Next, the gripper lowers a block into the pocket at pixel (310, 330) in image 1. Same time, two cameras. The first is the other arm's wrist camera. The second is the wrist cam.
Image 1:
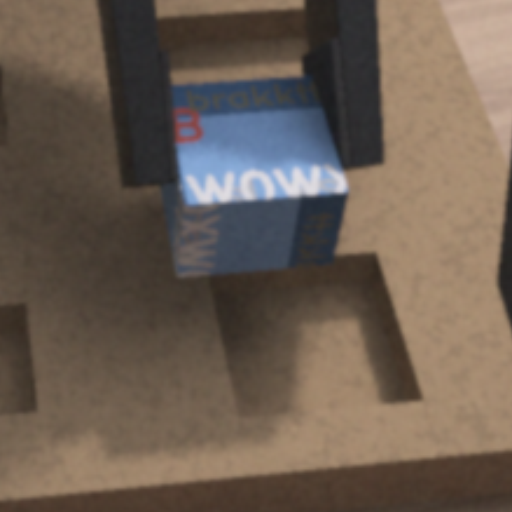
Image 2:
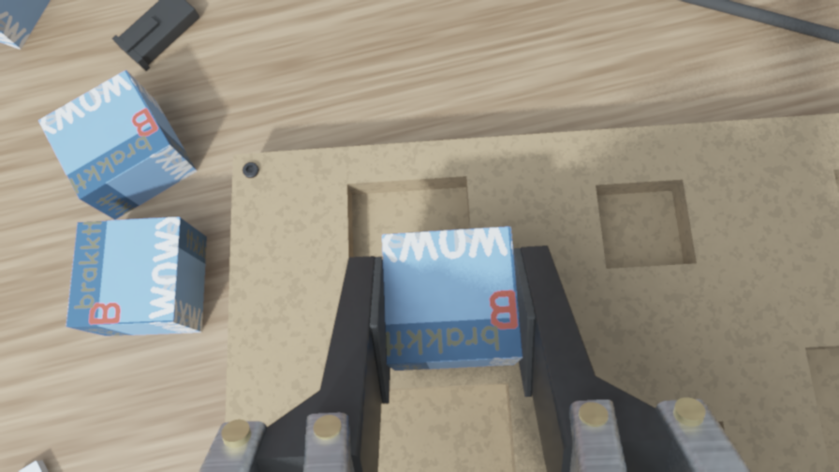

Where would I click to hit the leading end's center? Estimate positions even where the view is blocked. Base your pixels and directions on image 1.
(240, 210)

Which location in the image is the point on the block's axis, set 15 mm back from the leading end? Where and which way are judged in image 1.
(248, 157)

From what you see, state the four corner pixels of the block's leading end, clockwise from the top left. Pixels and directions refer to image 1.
(153, 158), (298, 147), (332, 264), (177, 277)

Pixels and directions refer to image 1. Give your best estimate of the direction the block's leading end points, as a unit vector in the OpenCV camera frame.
[-0.02, 0.70, 0.72]

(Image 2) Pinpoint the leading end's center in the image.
(450, 308)

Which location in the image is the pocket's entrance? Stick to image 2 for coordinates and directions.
(409, 237)

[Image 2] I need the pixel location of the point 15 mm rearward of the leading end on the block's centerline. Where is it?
(450, 298)

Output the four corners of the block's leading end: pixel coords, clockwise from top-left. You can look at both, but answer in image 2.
(390, 255), (504, 249), (514, 364), (394, 371)

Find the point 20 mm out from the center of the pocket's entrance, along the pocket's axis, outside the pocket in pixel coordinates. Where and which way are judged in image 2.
(403, 216)

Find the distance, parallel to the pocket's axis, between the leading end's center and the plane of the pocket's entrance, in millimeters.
10.0 mm

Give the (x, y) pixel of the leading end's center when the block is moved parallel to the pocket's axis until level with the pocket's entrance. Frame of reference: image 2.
(450, 314)

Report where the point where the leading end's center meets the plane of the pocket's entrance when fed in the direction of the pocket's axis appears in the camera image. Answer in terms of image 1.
(235, 243)

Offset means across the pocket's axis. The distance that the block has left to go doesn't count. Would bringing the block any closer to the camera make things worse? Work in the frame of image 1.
No

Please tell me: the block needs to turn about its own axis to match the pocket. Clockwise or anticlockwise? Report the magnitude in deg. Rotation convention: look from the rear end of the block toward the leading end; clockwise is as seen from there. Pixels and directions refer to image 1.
0 degrees

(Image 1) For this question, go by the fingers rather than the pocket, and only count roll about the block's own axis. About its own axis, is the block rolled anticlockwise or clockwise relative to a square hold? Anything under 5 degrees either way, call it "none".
none

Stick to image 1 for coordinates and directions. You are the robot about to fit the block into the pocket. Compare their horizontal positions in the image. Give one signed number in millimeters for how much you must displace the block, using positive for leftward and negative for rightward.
-16.9 mm

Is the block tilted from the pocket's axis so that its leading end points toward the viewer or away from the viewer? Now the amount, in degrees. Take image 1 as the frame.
0 degrees

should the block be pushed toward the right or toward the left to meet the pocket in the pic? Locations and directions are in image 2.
toward the left

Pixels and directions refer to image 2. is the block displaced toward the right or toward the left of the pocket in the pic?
toward the right
